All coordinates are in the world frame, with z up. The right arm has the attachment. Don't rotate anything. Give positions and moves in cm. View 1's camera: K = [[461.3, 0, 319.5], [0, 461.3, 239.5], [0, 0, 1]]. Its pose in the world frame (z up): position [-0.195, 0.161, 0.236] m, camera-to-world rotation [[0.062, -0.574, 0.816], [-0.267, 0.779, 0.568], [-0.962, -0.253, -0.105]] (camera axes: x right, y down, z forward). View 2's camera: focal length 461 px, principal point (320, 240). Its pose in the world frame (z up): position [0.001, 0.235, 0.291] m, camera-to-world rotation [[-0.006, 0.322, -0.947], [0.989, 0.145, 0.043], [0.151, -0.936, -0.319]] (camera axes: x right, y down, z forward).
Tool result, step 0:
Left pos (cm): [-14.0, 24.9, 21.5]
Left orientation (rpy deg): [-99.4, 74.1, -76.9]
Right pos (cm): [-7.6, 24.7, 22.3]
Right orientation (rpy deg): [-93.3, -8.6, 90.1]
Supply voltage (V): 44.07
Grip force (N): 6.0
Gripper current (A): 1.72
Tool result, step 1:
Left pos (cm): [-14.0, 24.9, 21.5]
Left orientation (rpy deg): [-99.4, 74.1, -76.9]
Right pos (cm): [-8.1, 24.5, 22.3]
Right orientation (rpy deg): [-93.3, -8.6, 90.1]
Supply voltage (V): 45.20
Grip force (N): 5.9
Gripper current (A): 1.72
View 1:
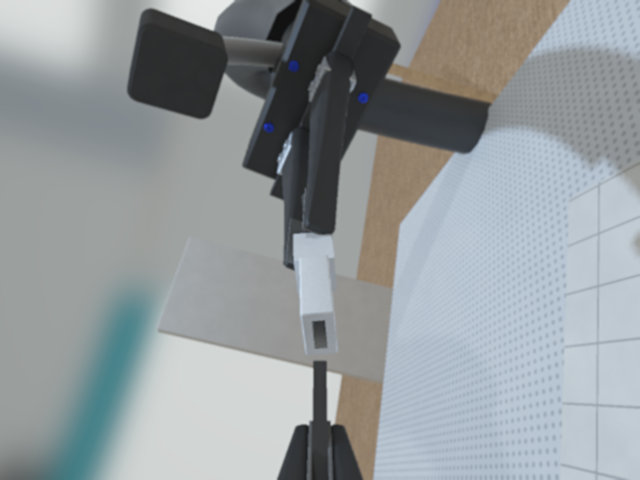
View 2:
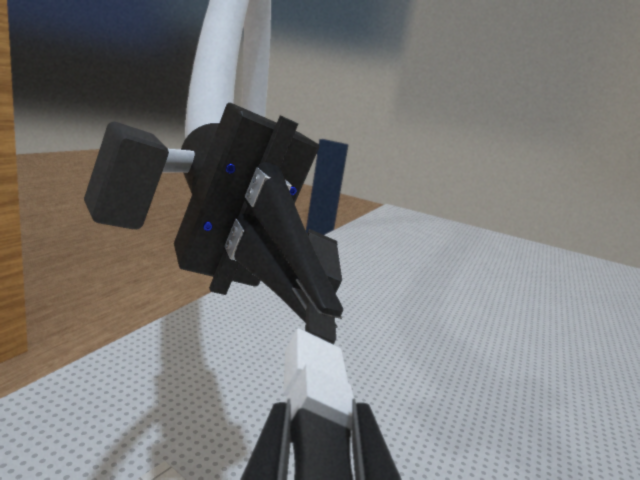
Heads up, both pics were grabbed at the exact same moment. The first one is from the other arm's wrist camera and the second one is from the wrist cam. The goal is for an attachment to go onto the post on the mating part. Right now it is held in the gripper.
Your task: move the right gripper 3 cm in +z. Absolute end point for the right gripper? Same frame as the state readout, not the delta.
[-8.1, 24.5, 25.3]
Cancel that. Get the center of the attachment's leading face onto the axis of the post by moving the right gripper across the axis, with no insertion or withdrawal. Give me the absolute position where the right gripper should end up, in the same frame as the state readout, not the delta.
[-8.1, 24.7, 22.2]
